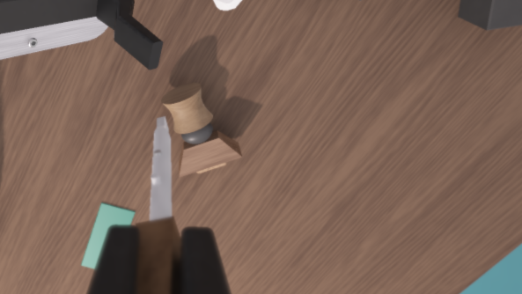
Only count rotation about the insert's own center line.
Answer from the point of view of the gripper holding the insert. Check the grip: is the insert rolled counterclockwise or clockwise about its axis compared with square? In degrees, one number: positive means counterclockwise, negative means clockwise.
16
